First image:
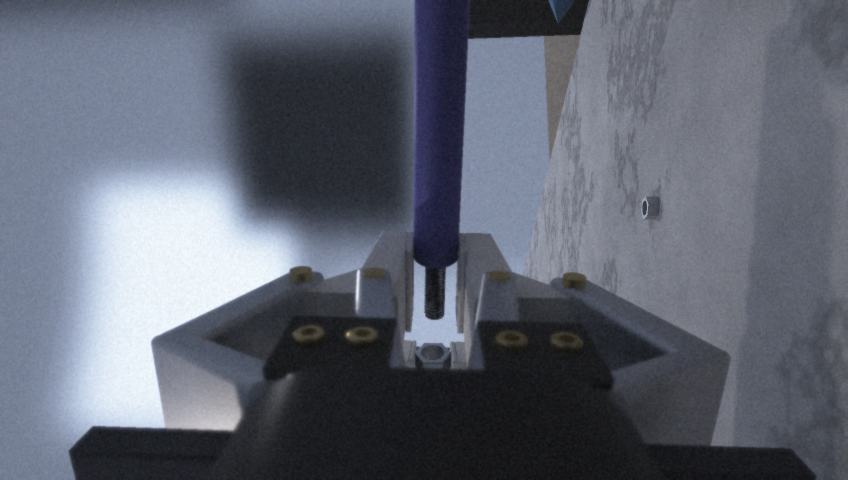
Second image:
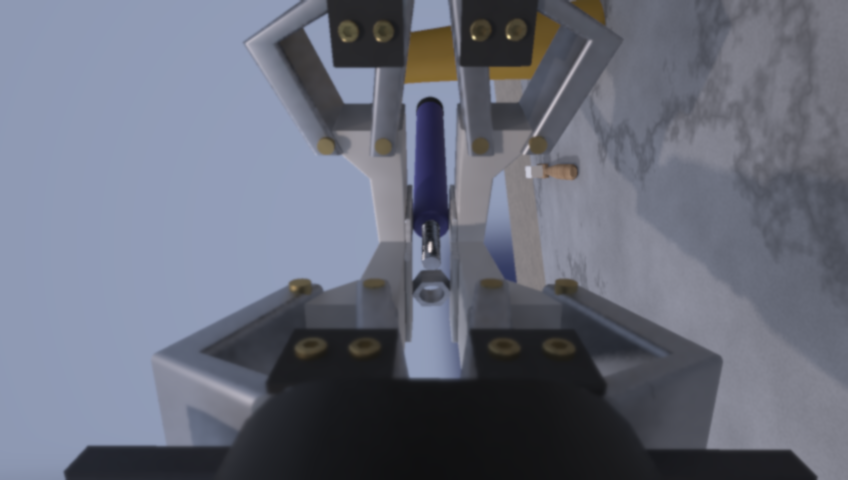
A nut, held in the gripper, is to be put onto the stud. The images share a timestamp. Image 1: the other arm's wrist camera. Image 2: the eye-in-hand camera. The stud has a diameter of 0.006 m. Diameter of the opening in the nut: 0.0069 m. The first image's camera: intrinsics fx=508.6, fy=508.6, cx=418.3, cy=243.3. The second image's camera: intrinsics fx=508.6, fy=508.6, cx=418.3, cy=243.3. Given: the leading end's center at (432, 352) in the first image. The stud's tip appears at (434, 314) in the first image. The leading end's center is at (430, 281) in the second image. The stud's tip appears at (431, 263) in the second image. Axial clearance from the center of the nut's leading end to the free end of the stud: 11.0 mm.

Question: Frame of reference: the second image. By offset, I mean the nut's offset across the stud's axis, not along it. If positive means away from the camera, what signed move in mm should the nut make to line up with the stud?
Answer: +3.3 mm
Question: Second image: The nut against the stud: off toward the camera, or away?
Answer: toward the camera
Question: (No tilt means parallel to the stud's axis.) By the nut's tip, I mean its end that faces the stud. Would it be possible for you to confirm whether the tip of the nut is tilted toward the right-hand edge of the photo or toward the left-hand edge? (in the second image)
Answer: It is tilted toward the left-hand edge.
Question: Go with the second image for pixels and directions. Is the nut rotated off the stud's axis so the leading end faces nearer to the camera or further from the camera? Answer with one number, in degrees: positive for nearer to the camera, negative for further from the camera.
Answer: 1
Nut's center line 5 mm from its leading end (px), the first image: (433, 365)
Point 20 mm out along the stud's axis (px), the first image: (432, 369)
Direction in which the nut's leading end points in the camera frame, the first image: [-0.05, -0.89, -0.44]
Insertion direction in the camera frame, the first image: [0.01, -0.90, -0.43]
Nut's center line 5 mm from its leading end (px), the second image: (431, 294)
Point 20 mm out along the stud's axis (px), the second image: (431, 313)
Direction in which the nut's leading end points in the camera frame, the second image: [-0.04, -0.66, 0.75]
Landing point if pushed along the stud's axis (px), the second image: (430, 255)
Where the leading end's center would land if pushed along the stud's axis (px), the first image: (433, 321)
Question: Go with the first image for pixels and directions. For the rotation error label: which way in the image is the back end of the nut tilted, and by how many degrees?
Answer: Right, 3°
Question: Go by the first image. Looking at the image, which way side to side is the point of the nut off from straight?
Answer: Left
